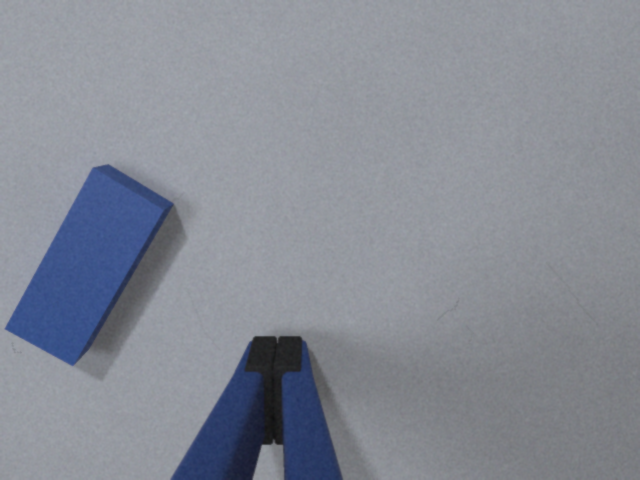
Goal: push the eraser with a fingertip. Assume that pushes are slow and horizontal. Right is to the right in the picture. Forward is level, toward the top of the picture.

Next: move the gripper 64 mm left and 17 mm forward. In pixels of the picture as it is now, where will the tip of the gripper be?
(57, 317)

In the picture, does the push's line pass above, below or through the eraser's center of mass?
Below it

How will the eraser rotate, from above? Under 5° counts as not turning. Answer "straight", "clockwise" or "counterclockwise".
clockwise
